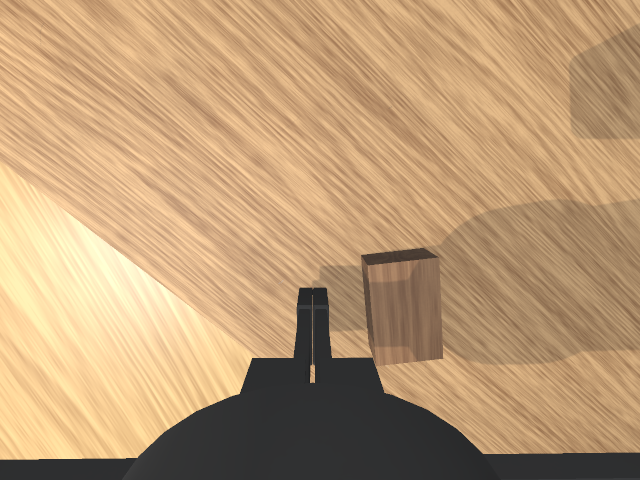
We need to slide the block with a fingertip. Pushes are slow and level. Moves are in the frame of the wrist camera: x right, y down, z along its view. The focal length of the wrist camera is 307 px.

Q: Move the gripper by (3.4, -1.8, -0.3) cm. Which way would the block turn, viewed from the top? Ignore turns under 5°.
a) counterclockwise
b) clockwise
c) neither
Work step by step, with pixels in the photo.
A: The push goes from (312, 314) to (388, 276).
In the photo, it goes mostly right.
The center of mass is at (400, 305).
The push's line passes above the center of mass.
Pushing right, above the center of mass, turns it clockwise.
Answer: b

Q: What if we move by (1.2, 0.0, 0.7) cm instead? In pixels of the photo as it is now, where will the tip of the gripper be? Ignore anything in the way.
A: (337, 310)
